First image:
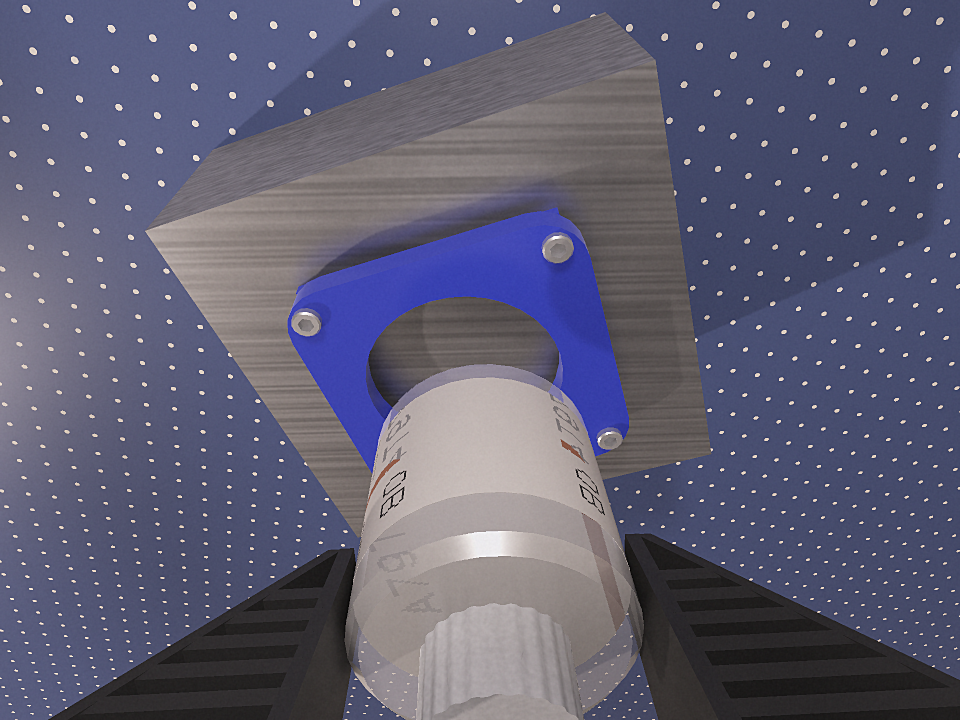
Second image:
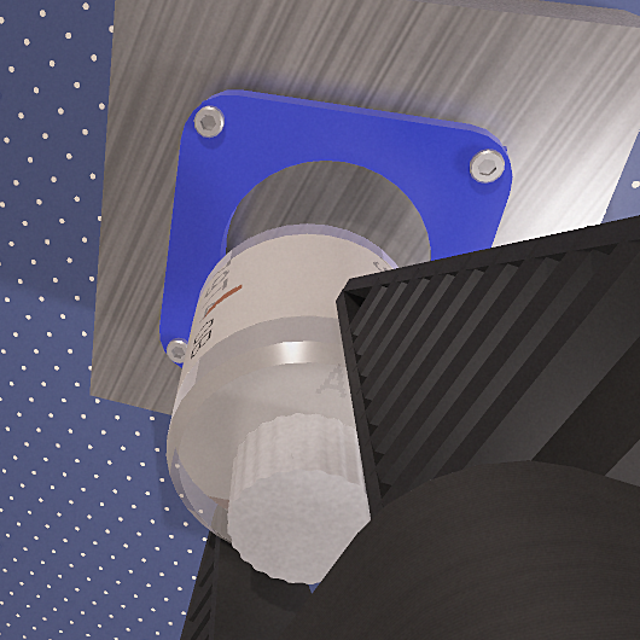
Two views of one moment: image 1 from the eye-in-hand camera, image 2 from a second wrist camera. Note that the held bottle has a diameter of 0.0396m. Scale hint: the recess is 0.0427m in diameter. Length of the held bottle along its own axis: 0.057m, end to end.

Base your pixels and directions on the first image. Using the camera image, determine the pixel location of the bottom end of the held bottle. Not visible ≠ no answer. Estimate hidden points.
[483, 449]
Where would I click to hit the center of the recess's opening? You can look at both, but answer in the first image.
[464, 380]
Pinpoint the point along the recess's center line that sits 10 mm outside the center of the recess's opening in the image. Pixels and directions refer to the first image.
[465, 411]
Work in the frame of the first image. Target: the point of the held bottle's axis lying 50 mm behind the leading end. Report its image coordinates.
[498, 693]
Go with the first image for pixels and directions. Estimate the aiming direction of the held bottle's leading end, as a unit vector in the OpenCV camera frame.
[-0.03, -0.48, 0.88]
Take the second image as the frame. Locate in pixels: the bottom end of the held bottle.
[301, 320]
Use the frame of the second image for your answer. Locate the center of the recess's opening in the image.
[321, 265]
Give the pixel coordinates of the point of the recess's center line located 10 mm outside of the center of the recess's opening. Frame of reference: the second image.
[315, 282]
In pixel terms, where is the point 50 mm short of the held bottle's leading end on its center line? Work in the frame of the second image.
[304, 494]
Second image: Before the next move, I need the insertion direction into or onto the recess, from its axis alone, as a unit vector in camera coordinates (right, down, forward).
[0.31, -0.49, 0.82]
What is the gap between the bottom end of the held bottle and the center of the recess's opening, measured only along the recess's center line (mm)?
21.6 mm
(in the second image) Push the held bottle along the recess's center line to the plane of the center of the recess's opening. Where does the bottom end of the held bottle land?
[315, 278]
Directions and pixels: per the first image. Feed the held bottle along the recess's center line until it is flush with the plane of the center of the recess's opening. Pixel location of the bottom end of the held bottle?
[479, 378]
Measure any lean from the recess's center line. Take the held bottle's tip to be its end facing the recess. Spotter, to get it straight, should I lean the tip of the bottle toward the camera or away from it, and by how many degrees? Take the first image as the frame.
Toward the camera, 9°
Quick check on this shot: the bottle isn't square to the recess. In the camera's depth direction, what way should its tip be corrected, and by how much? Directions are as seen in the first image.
Toward the camera, 9°
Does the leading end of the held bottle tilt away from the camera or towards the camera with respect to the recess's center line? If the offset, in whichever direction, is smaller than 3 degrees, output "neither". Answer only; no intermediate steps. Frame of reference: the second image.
neither
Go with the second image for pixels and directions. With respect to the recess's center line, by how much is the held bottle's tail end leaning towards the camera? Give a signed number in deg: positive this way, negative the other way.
-2
